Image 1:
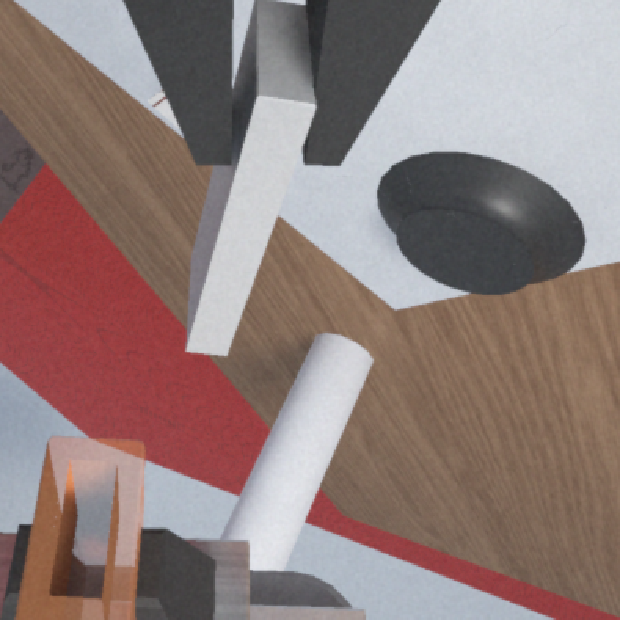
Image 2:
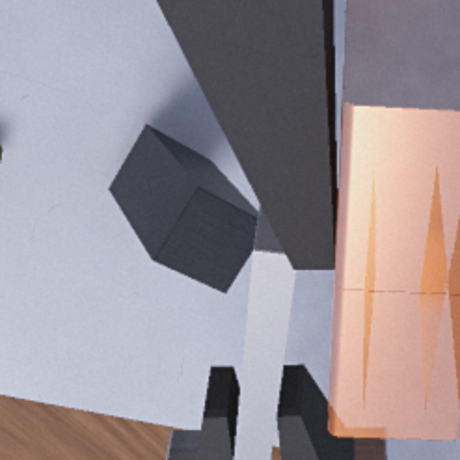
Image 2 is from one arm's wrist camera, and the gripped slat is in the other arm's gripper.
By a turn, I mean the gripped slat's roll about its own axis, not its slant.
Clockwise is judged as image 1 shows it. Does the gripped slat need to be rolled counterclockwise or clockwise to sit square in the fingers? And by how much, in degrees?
0°
